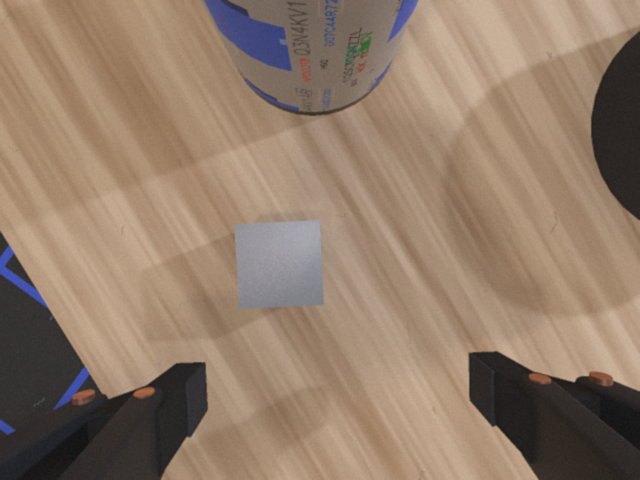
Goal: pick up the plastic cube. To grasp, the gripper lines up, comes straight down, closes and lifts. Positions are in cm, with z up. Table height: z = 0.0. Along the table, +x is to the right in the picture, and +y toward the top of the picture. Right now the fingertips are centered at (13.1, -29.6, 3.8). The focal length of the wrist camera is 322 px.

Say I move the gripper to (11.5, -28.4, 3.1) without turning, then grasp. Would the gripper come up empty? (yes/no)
yes

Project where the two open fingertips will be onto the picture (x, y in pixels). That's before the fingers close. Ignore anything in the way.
(167, 342) and (413, 333)

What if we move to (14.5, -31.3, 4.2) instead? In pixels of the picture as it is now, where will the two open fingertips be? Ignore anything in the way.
(247, 441) and (516, 432)

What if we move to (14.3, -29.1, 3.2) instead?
(247, 362) and (495, 353)

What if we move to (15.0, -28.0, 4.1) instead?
(262, 341) and (533, 331)

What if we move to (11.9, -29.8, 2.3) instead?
(188, 371) and (418, 363)

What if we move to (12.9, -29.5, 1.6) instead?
(221, 355) and (438, 348)

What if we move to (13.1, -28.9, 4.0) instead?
(203, 369) and (471, 359)

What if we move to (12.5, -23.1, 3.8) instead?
(183, 188) and (451, 178)
